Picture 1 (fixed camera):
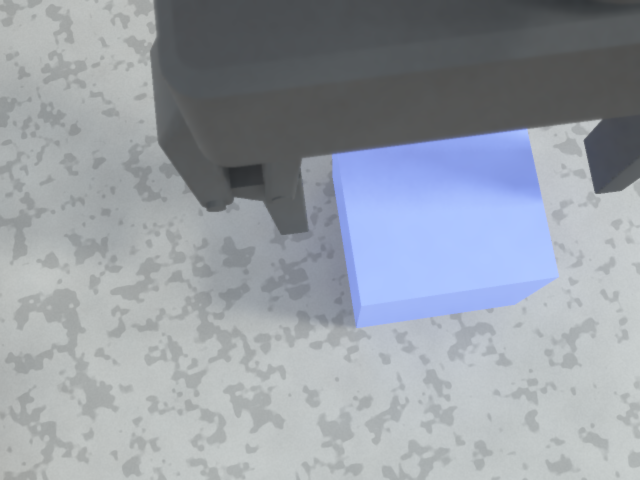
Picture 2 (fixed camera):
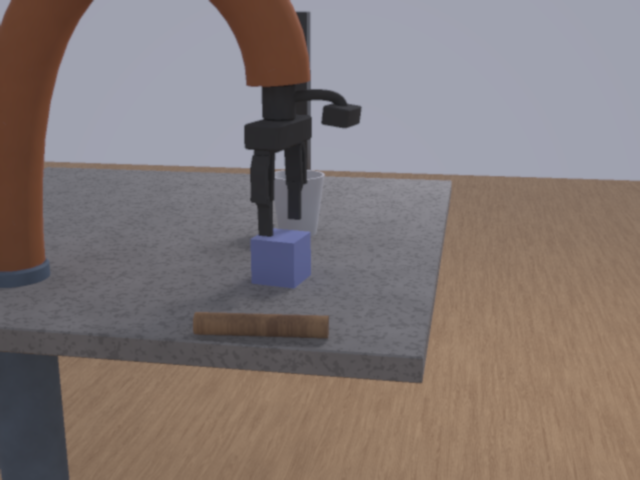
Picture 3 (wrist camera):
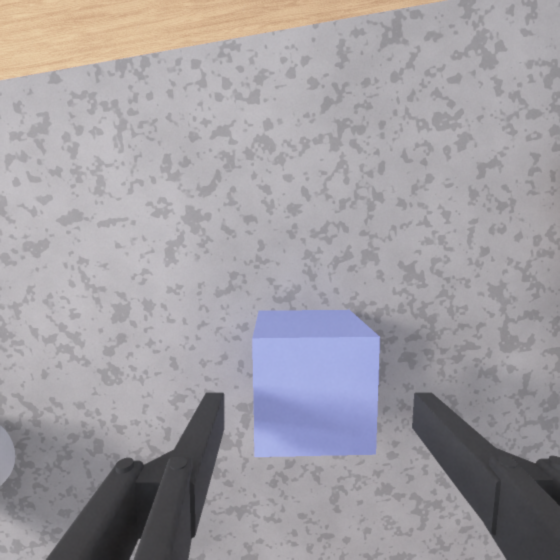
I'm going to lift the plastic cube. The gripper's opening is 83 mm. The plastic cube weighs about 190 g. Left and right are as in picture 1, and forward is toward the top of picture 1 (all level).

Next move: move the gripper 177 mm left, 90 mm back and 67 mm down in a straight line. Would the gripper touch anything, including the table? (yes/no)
yes
